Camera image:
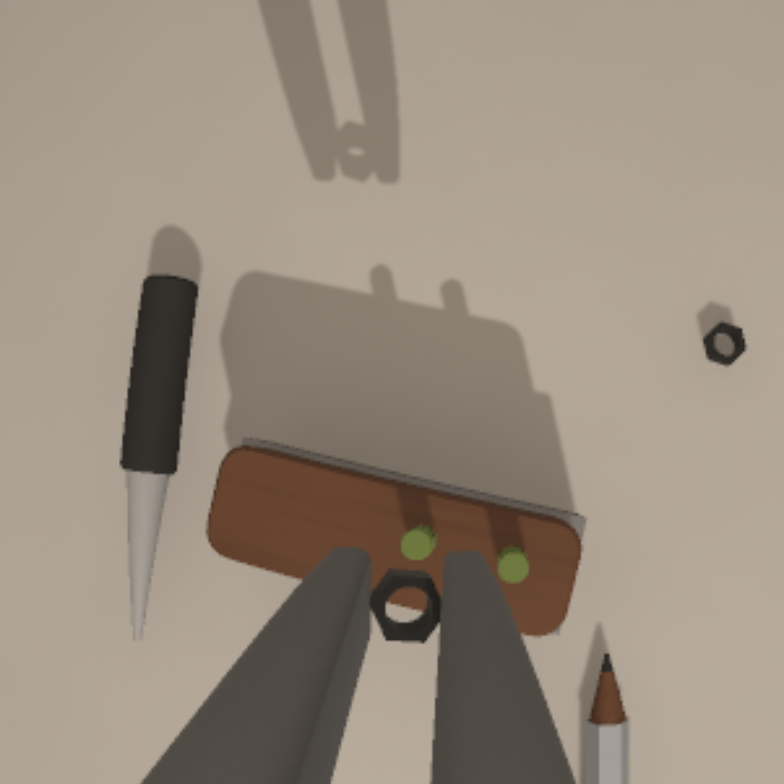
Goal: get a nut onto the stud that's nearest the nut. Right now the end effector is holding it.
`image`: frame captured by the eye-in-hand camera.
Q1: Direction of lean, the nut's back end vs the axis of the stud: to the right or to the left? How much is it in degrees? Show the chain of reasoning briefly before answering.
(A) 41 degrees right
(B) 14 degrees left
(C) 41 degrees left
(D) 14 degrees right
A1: Leading end at [404, 600]
10 mm back along its center line: [413, 619]
If it were straight, that would be at [395, 611]
The difference has a component of 17.4 px to the right
At about 7.35 px/mm, that's 17.4 / 7.35 = 2.4 mm
Its back end leans asin(2.4 / 10) = 14° that way, so its leading end points to the left
=> D

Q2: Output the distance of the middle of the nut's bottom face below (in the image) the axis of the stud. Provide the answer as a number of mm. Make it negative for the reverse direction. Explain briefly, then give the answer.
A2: Leading end at [404, 600], stud at [415, 544]
Gap along the axis ≈ 29.0 mm
Pushed straight on, it lands at [423, 576]
Its miss has a component of 31.6 px toward the bottom of the picture
Scale that way ≈ 5.35 px/mm
Offset = 31.6 / 5.35 = 5.9 mm
=> 5.9

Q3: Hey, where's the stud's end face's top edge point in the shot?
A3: [415, 529]

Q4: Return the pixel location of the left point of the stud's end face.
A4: [400, 544]

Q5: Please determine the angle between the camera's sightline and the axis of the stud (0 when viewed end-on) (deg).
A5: 8

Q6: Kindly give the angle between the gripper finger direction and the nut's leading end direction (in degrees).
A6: 13

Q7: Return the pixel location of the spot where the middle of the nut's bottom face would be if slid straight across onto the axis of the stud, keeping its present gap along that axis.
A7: [395, 561]
